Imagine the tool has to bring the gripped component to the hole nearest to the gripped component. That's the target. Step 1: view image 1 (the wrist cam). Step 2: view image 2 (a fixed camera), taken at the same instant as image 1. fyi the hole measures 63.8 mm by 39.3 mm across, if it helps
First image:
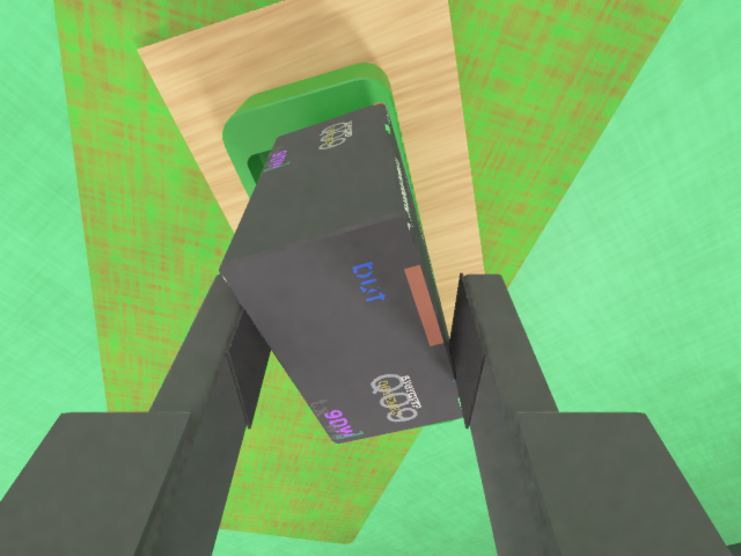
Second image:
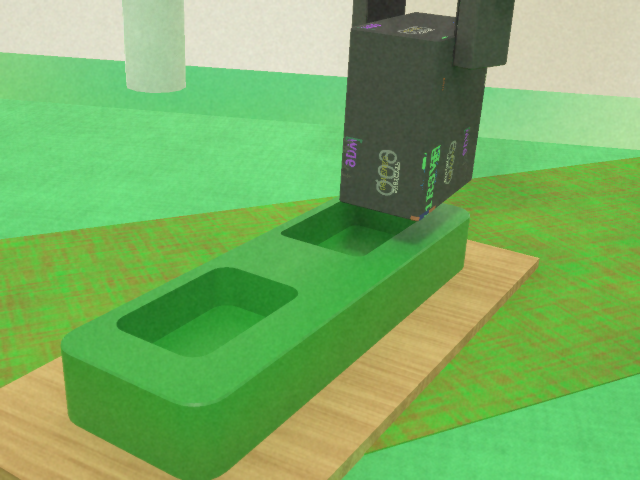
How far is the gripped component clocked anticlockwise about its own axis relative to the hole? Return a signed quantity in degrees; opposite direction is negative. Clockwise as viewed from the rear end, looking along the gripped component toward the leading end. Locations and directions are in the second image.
3

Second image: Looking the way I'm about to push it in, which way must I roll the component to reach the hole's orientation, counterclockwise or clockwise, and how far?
Clockwise, 3°.

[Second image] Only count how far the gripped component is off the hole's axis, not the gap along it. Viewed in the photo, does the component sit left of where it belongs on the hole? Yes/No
No

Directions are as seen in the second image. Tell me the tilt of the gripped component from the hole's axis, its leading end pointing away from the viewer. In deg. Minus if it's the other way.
1

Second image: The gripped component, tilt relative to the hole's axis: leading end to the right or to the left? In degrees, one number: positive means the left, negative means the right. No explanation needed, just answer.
1

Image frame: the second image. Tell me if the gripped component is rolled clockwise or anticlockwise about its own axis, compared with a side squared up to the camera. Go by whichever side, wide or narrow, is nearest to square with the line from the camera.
Clockwise

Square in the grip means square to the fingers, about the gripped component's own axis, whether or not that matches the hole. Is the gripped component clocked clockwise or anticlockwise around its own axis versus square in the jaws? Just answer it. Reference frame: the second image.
Anticlockwise
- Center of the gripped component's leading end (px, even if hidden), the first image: [360, 205]
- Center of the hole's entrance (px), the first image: [325, 221]
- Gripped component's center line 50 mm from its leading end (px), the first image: [361, 300]
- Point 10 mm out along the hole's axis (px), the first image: [323, 235]
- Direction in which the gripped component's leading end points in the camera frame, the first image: [-0.03, -0.60, 0.80]
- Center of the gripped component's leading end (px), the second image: [408, 190]
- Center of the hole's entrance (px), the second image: [357, 222]
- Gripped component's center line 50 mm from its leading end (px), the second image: [421, 70]
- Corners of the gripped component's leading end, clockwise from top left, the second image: [339, 201], [400, 164], [471, 179], [418, 221]
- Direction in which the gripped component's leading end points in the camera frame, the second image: [-0.05, 0.91, 0.41]
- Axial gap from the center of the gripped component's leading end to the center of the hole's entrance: 15.4 mm
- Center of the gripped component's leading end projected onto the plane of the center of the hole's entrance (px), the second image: [405, 224]
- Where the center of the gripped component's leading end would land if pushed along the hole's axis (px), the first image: [360, 186]

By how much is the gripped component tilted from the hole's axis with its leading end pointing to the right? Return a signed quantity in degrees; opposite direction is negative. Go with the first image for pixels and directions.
-2
